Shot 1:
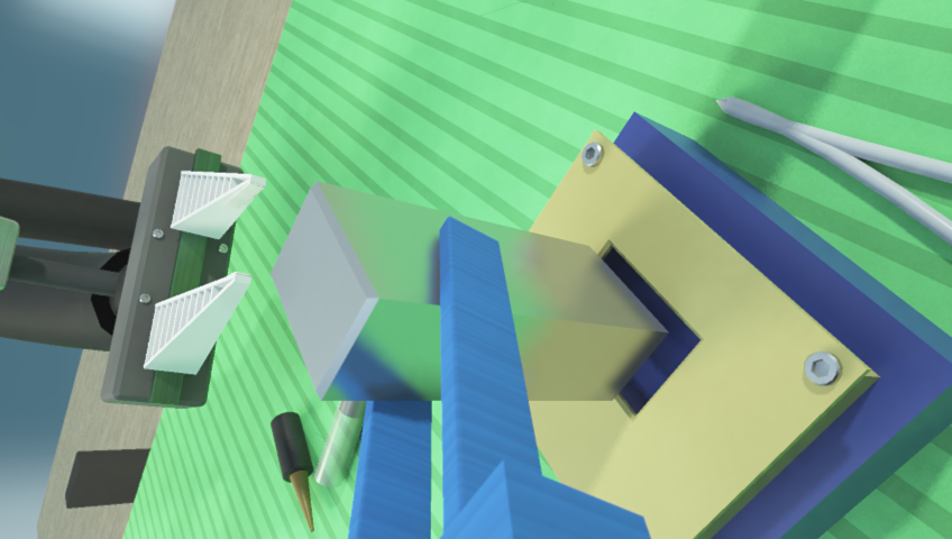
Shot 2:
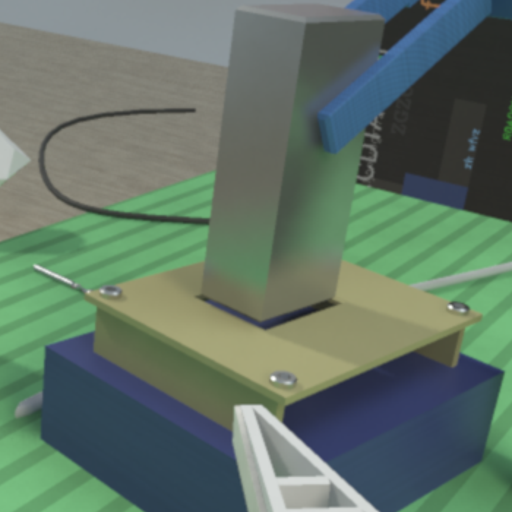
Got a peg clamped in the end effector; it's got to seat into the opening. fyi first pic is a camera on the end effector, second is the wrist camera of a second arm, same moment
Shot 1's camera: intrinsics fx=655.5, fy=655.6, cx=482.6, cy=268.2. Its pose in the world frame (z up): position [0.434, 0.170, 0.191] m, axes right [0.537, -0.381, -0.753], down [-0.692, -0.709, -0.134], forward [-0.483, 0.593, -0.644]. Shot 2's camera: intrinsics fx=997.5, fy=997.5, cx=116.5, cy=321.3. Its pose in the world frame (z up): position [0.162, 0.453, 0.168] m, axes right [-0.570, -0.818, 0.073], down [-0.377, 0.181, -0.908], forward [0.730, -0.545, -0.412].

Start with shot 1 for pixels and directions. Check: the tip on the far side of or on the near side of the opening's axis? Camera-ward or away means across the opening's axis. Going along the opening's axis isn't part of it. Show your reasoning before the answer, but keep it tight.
Shot 1: tip at (603, 320), opening at (620, 327)
Shot 2: tip at (268, 298), opening at (271, 298)
Let g be the gap along the axis, d the offset away from shot 1's camera, and s the offset downward in shot 1
s ≈ -1.1 mm
In shot 1 it looks 4.5 mm out along the axis: 0.61 g + 0.79 d = 4.5
In shot 2 it looks -0.1 mm out along the axis: 0.93 g - 0.38 d = -0.1
Solving: g = 1.7 mm, d = 4.4 mm
Answer: far side
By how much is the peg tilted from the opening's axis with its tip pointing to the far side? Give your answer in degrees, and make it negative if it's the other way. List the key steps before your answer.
If it were straight, the peg would be seen about 39° from end-on
It's seen about 38° from end-on
Its rear end leans 39 - 38 = 1° to the near side, so its tip points to the far side
Answer: 1
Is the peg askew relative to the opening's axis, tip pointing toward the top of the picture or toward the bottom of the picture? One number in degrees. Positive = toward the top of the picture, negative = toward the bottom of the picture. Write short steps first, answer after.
Tip at (603, 320)
50 mm back along its center line: (457, 302)
If it were straight, that would be at (455, 301)
The difference has a component of 0.8 px toward the bottom of the picture
At about 4.66 px/mm, that's 0.8 / 4.66 = 0.2 mm
Its rear end leans asin(0.2 / 50) = 0° that way
Answer: 0
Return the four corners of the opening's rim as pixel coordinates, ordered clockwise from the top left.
(608, 244), (698, 339), (632, 416), (556, 316)
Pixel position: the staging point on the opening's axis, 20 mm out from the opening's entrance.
(568, 320)
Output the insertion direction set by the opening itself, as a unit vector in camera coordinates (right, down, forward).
[0.75, 0.13, 0.64]
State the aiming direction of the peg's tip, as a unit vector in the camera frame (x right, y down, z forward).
[0.75, 0.13, 0.65]
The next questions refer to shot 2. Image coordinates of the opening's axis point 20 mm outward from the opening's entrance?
(281, 237)
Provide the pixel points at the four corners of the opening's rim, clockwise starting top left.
(198, 297), (277, 273), (344, 300), (264, 328)
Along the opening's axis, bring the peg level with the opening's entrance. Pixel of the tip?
(267, 303)
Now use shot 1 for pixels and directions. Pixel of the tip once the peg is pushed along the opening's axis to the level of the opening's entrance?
(607, 321)
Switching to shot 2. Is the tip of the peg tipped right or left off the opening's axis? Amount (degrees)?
0°
